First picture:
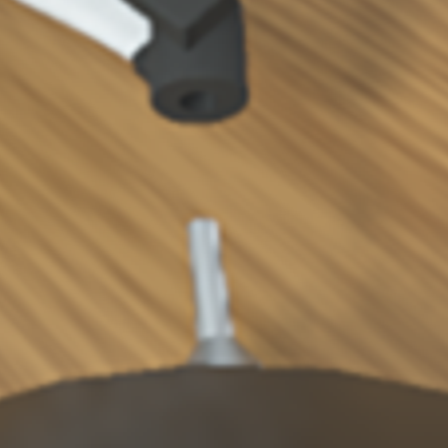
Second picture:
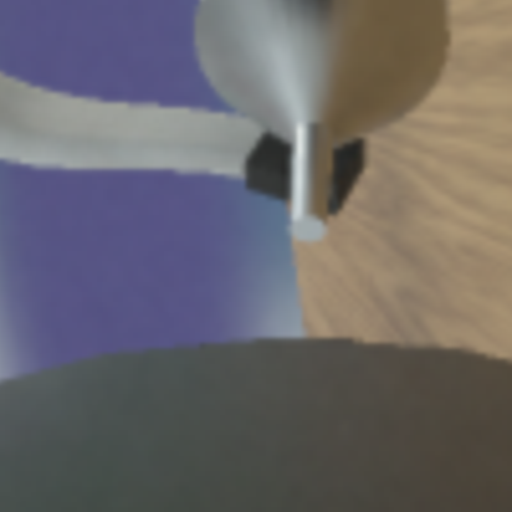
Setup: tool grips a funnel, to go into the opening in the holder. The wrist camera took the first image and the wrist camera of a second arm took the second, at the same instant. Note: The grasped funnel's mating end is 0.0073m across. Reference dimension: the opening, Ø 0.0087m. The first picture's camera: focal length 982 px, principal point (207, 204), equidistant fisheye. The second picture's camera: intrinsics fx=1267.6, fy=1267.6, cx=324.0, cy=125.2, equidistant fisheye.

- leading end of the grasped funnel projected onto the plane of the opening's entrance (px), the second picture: (307, 378)

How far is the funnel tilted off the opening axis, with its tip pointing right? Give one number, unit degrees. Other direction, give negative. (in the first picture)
-5

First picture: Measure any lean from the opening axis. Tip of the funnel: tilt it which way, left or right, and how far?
5° to the right
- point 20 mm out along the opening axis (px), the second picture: (329, 274)
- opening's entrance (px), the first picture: (199, 102)
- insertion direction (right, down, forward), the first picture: [-0.03, -0.91, 0.41]
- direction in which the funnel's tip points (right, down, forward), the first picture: [-0.12, -0.92, 0.37]

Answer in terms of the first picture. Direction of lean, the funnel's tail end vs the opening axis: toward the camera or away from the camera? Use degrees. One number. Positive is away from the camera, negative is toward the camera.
2
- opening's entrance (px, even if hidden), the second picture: (330, 378)
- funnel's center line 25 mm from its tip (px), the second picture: (314, 132)
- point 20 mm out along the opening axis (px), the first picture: (201, 187)
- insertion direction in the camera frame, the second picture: [0.01, 0.69, -0.72]
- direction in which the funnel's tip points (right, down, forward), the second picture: [-0.04, 0.63, -0.78]
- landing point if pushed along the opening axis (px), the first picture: (197, 93)
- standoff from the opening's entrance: 29.6 mm
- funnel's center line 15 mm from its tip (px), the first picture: (210, 298)

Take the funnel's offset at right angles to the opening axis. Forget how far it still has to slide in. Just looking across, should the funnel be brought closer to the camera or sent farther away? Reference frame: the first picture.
farther away

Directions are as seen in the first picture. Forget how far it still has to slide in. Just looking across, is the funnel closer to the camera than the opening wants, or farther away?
closer
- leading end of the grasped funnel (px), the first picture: (201, 225)
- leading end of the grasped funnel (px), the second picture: (307, 229)

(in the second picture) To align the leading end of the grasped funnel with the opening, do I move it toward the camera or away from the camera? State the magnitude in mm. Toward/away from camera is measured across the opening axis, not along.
0.0 mm
